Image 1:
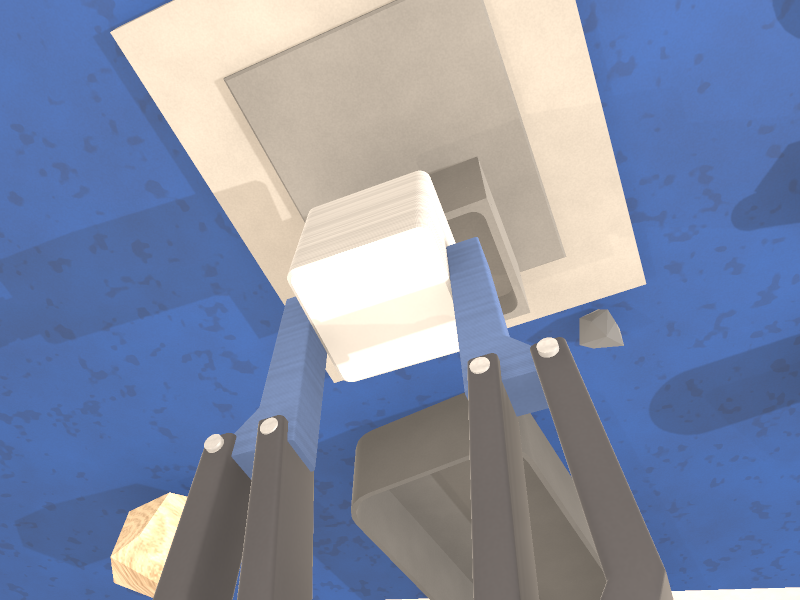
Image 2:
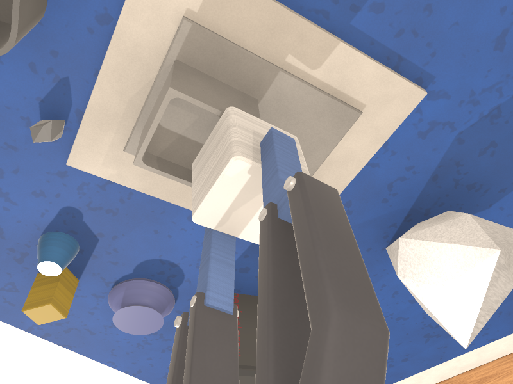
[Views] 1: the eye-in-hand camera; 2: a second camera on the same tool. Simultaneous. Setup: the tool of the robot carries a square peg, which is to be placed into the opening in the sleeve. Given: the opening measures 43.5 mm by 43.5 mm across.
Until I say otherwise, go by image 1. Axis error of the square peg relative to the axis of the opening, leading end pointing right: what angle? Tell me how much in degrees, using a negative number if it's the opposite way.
1.2
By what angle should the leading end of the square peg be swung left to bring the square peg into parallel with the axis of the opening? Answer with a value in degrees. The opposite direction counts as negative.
1.2
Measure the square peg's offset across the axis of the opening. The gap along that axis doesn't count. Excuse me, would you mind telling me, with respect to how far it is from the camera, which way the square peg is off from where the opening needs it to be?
Too near the camera
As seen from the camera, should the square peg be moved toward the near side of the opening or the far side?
far
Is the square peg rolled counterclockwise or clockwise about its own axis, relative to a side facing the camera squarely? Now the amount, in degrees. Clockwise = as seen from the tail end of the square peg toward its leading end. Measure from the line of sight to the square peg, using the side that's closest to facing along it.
Counterclockwise, 26.5°
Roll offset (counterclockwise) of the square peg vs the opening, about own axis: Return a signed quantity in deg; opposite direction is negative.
-1.5
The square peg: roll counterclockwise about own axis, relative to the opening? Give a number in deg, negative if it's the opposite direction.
-1.5
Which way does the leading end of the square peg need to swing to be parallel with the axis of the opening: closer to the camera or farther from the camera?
Closer
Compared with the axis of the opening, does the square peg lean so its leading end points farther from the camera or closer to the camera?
Farther
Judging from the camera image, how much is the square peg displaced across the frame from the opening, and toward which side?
17.5 mm toward the left
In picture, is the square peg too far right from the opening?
No
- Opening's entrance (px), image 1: (441, 281)
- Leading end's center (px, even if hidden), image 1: (388, 243)
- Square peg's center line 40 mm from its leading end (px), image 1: (382, 309)
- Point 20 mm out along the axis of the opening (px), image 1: (444, 316)
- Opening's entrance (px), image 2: (196, 147)
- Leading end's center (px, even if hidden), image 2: (244, 152)
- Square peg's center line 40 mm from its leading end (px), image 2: (252, 204)
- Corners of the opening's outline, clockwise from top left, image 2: (172, 94), (254, 132), (215, 192), (139, 162)
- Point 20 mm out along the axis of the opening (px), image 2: (194, 171)
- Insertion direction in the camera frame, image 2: [-0.06, -0.63, 0.77]
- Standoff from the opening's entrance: 2.2 mm
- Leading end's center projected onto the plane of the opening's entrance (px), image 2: (244, 149)
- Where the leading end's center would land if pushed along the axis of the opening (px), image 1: (389, 239)
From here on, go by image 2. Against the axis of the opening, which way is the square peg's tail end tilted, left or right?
Right
